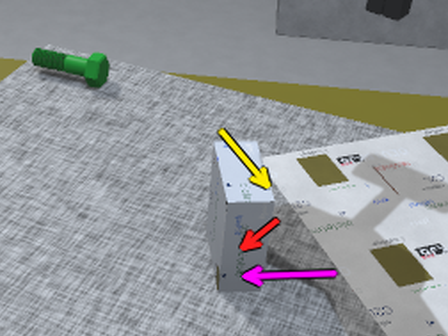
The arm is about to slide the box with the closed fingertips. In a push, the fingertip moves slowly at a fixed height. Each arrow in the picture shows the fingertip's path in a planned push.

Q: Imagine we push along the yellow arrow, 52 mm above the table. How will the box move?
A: It slides, and turns clockwise by about 35° (seen from above).
